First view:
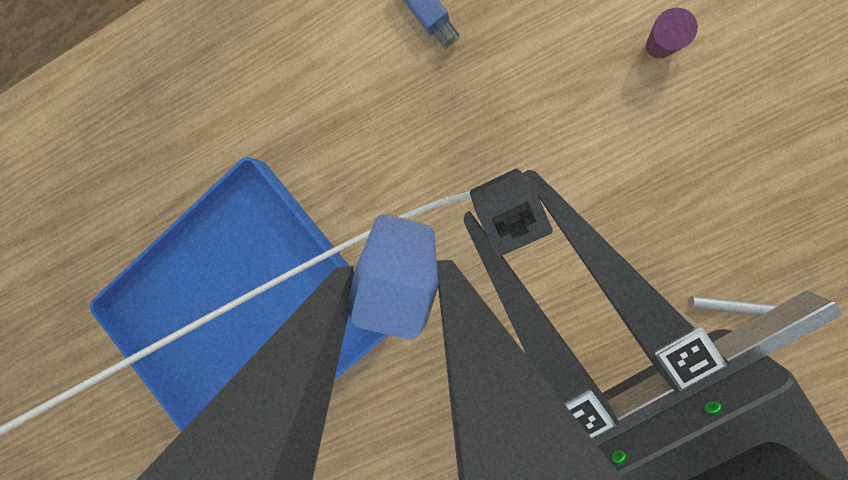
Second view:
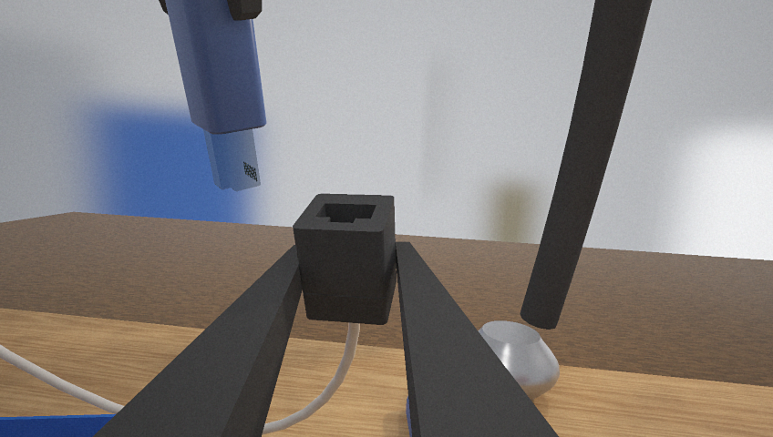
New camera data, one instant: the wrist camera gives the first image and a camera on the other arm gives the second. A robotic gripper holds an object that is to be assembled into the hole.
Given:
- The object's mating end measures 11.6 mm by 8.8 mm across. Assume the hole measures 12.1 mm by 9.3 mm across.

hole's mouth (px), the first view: (513, 219)
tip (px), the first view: (403, 227)
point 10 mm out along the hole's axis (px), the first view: (519, 229)
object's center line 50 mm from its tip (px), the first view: (392, 294)
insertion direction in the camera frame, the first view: [0.04, -0.32, 0.95]
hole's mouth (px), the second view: (346, 210)
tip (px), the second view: (239, 182)
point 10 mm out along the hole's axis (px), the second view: (342, 167)
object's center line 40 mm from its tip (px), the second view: (208, 7)
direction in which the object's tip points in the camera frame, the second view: [0.00, 0.89, 0.46]
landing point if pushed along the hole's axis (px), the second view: (240, 185)
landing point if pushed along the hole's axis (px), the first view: (403, 226)

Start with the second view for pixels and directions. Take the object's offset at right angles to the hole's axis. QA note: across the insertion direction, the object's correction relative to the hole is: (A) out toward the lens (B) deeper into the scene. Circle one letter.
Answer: A

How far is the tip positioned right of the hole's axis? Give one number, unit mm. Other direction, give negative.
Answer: -23.6

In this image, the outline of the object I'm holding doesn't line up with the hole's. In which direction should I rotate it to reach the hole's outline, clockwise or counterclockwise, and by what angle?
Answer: Counterclockwise, 42°.

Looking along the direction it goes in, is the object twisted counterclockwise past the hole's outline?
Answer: No.

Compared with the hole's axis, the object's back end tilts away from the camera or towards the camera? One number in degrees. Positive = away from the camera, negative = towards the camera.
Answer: -1

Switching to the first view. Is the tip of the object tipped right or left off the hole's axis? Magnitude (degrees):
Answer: left, 2°

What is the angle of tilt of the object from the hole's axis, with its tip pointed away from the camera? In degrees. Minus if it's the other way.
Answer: 1
